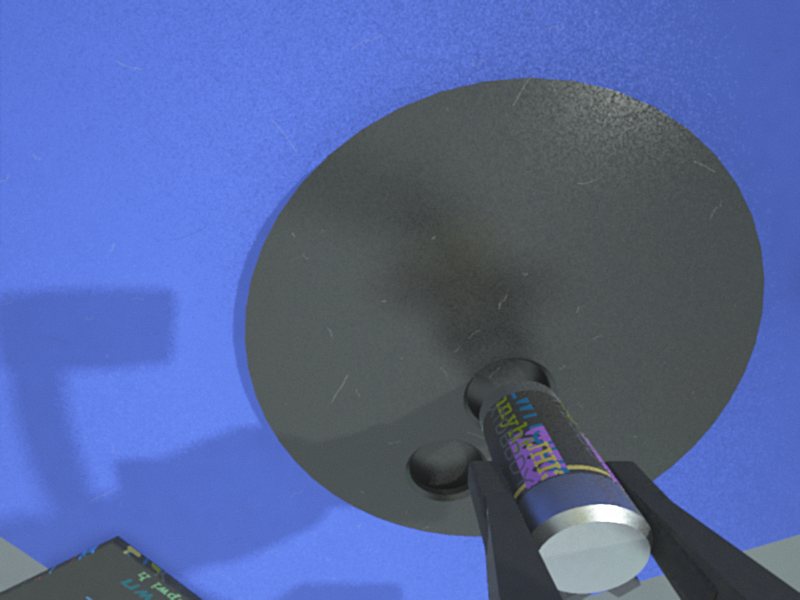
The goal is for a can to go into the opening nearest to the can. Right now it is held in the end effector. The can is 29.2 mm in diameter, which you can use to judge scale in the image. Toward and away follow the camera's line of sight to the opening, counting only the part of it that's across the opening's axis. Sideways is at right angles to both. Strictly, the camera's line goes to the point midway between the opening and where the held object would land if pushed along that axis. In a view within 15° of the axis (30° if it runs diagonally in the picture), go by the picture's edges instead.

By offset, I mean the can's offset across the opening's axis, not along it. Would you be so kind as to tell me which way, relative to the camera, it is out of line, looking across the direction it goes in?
Toward the camera
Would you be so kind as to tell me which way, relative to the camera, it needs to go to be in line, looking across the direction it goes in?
Away from the camera
